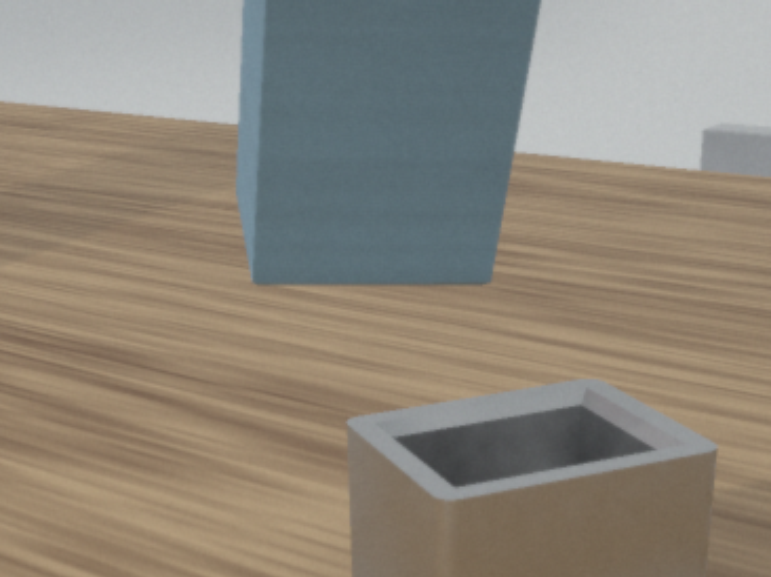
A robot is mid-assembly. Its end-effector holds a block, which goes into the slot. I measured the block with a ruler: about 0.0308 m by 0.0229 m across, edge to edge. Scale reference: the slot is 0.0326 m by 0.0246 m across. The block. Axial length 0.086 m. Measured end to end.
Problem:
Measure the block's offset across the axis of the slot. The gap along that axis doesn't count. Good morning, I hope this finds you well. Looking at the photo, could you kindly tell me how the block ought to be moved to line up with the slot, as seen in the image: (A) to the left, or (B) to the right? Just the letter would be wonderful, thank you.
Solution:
B

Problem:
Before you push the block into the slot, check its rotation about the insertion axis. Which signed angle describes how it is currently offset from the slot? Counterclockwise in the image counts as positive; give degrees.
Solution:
-13°

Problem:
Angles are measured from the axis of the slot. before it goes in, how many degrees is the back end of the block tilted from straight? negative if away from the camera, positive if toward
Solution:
+16°

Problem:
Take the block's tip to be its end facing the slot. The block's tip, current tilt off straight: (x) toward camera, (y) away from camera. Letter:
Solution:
y

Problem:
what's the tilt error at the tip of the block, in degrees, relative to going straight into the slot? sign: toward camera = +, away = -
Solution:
-16°

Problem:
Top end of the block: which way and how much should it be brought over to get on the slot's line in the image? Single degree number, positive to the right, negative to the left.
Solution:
-8°

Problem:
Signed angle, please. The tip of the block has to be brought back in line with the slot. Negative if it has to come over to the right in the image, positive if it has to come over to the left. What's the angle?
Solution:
-8°

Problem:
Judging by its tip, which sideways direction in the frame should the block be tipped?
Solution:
Right

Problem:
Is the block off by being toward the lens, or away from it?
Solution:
Toward the lens, 10.0 mm.
